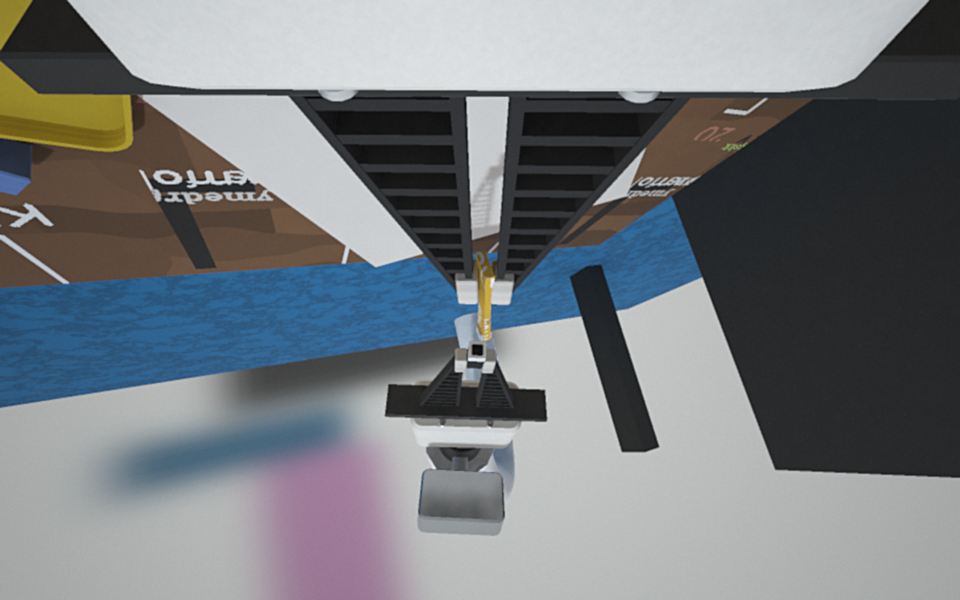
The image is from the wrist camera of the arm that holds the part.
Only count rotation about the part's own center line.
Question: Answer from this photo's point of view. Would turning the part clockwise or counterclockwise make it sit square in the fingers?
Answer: Clockwise

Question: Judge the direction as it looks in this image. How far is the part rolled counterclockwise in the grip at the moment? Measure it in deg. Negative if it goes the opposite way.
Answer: 19
